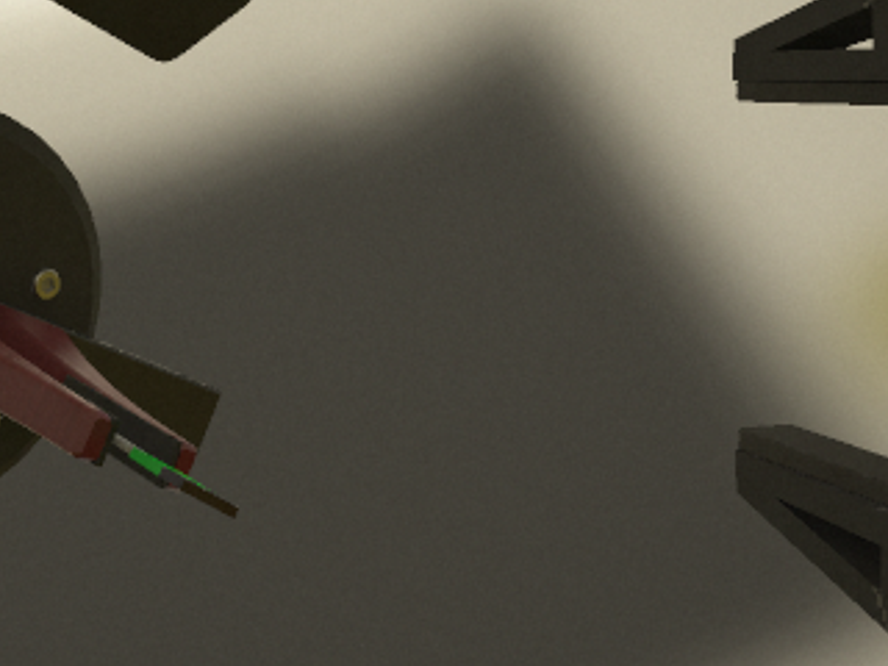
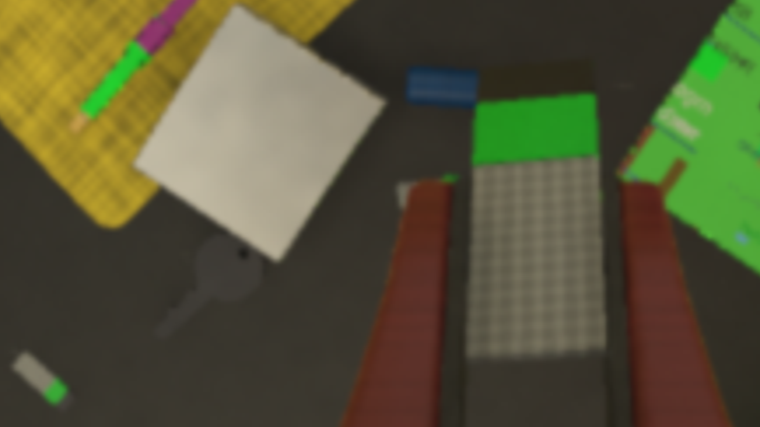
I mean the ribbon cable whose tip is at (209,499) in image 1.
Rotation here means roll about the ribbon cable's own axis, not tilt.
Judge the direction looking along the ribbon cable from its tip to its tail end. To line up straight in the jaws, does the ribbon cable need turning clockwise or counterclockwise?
counterclockwise
